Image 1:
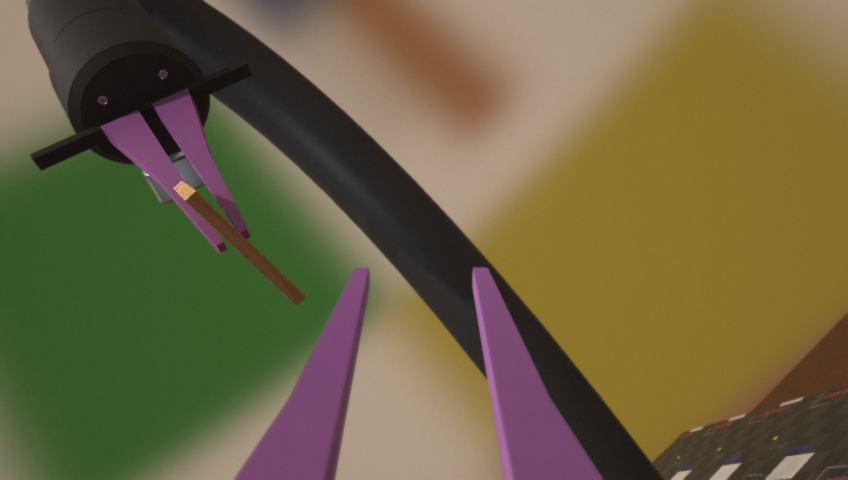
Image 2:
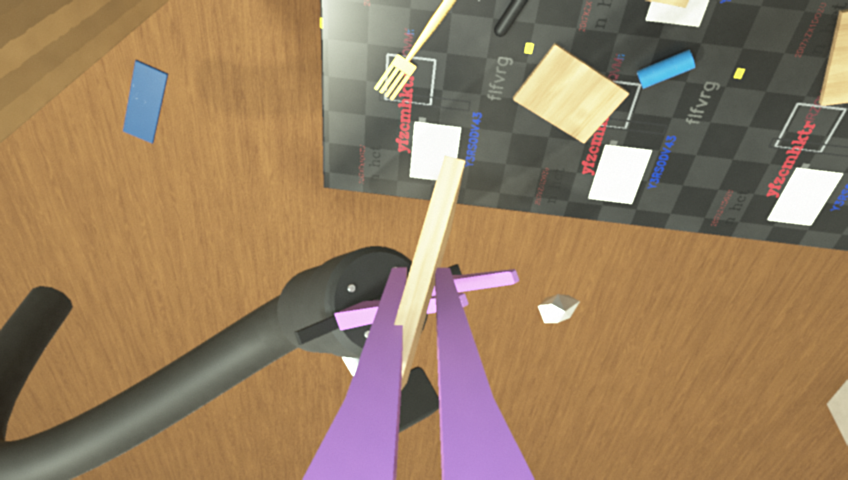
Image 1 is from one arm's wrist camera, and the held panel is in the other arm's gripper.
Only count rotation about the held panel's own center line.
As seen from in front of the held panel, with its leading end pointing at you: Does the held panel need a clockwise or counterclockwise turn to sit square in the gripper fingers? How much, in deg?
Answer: 16.2 deg clockwise
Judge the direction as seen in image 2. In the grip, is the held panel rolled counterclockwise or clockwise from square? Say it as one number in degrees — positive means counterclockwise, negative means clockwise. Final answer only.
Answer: -16.2
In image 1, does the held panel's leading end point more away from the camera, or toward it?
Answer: Toward
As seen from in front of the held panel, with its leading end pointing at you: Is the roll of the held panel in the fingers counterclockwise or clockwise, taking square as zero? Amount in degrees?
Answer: 16.2 deg counterclockwise
